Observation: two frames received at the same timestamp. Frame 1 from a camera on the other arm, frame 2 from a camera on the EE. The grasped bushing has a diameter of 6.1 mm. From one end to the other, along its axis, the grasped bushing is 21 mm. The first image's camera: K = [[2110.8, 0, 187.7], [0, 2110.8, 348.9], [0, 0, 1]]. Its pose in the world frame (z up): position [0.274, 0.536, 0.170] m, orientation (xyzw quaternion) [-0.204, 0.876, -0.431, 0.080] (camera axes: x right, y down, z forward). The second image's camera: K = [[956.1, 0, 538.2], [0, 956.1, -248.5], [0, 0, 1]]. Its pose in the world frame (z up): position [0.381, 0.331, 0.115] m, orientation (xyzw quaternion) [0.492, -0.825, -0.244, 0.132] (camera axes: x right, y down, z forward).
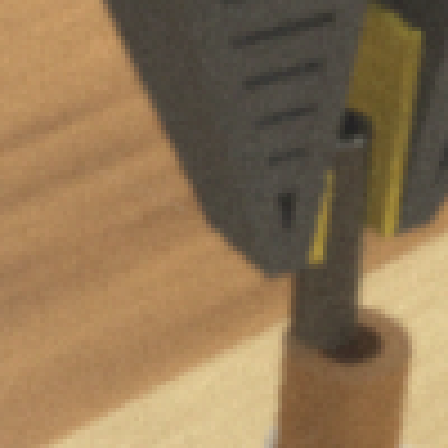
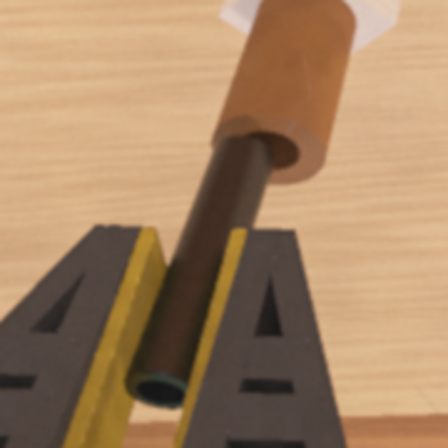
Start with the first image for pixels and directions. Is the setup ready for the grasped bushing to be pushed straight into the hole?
Not yet. Move the grasped bushing 2.2 mm to the right. Then push it straight in.

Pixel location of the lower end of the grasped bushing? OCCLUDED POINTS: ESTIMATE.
[323, 327]

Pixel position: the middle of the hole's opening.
[347, 342]

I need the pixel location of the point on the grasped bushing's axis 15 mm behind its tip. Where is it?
[332, 185]

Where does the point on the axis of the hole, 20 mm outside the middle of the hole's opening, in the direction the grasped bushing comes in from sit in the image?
[367, 149]

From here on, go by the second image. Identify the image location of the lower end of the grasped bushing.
[244, 155]

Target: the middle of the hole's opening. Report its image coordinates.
[268, 150]

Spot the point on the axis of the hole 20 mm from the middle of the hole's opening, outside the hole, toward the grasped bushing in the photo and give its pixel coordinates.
[204, 367]

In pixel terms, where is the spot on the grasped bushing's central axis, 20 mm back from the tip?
[165, 378]

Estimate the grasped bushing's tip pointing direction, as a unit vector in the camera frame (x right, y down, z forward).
[0.05, -0.53, 0.85]

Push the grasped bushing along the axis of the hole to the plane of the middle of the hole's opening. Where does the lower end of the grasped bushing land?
[248, 142]

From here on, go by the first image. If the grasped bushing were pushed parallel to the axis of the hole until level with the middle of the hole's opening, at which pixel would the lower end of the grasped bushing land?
[322, 341]

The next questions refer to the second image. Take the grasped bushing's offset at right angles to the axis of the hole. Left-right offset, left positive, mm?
2.1 mm

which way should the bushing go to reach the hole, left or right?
right
